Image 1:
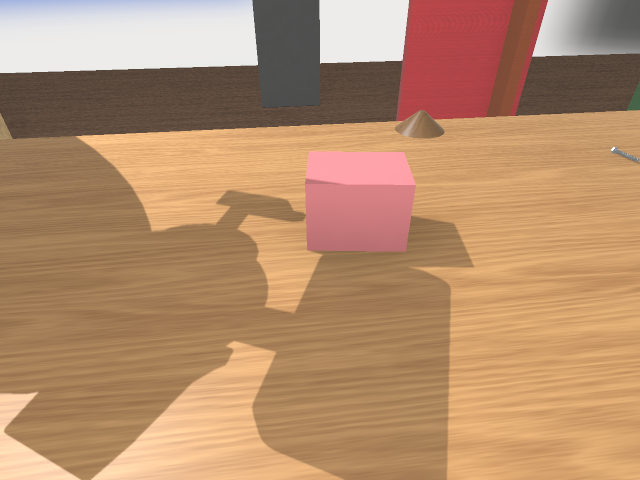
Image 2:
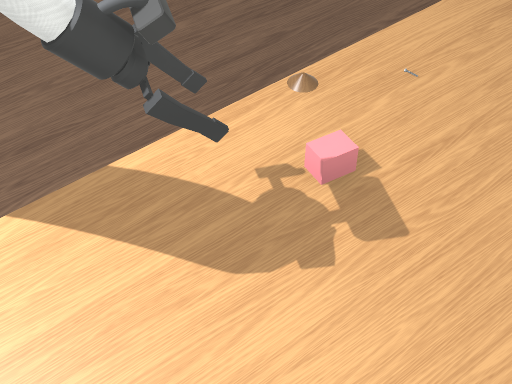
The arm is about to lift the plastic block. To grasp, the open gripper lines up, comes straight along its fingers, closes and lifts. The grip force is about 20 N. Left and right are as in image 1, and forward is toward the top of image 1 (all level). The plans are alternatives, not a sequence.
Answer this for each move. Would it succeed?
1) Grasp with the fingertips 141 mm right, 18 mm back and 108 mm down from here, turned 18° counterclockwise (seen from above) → No
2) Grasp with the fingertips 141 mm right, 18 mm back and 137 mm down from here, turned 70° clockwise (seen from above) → No
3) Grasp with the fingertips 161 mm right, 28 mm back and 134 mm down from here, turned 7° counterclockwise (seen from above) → Yes
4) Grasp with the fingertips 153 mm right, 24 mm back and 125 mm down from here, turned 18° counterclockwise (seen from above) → Yes
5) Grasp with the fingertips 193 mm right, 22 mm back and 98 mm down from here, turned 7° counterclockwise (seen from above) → No
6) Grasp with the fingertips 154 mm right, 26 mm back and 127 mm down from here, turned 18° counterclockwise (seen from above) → Yes
